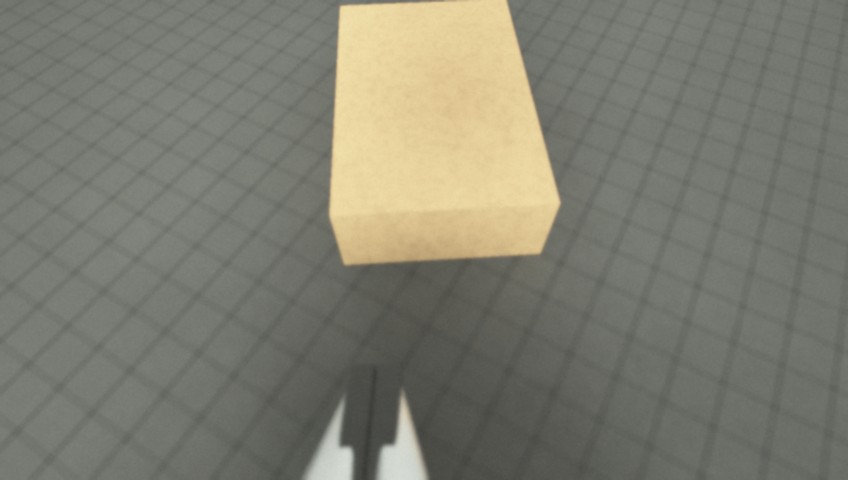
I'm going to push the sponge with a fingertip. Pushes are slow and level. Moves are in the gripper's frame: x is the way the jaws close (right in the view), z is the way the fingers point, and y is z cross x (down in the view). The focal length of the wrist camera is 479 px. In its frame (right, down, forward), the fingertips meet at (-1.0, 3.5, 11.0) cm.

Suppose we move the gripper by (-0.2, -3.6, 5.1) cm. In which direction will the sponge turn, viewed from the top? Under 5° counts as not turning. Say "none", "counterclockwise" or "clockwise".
clockwise
